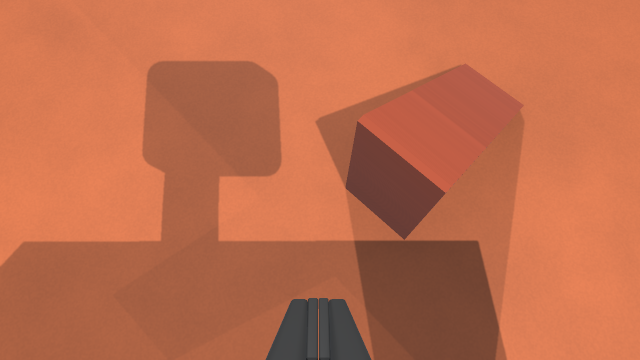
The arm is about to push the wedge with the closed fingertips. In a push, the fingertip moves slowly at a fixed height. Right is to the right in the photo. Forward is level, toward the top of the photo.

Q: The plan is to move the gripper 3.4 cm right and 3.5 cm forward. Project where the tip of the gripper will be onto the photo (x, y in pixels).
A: (454, 167)

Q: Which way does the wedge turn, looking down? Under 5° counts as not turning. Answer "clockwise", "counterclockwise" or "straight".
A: counterclockwise

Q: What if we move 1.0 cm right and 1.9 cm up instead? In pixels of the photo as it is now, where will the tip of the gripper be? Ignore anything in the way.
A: (377, 310)

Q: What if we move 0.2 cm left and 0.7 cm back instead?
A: (309, 352)

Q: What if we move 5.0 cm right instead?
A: (542, 315)

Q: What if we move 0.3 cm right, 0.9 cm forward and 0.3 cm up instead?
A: (332, 271)
